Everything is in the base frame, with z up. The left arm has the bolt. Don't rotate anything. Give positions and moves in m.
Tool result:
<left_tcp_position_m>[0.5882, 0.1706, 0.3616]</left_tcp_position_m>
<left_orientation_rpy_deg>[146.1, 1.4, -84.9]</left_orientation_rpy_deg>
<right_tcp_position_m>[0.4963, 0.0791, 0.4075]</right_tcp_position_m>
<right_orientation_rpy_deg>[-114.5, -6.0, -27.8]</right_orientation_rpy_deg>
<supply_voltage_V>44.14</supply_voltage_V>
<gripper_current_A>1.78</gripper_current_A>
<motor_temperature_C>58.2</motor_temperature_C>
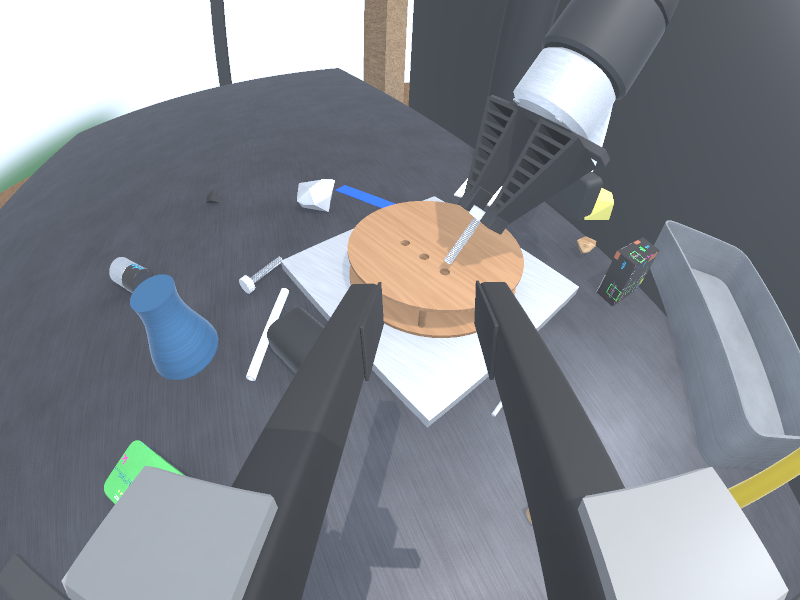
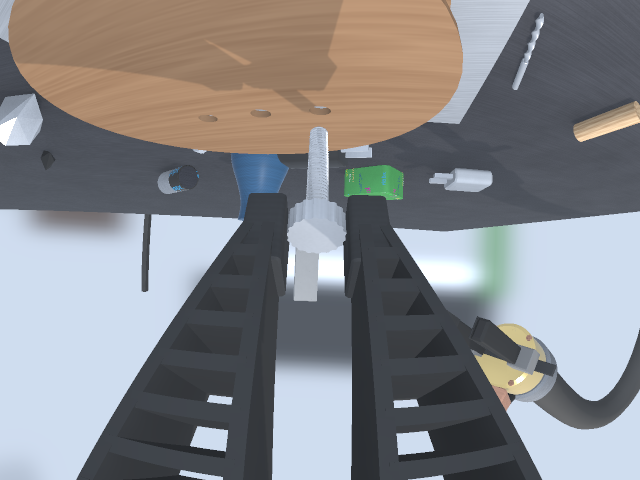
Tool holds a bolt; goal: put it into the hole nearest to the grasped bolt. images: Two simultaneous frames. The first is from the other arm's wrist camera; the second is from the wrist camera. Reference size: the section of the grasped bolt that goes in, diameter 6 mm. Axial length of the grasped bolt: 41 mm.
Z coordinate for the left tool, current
0.3616

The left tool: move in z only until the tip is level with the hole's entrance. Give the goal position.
[0.5882, 0.1706, 0.3531]

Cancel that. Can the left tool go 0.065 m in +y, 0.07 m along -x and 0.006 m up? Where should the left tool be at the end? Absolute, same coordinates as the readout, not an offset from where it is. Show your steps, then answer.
Now at [0.5882, 0.1706, 0.3616]
Move by [-0.0700, 0.0650, 0.0060]
x: 0.5882 - 0.0700 = 0.5182
y: 0.1706 + 0.0650 = 0.2356
z: 0.3616 + 0.0060 = 0.3676
Answer: [0.5182, 0.2356, 0.3676]
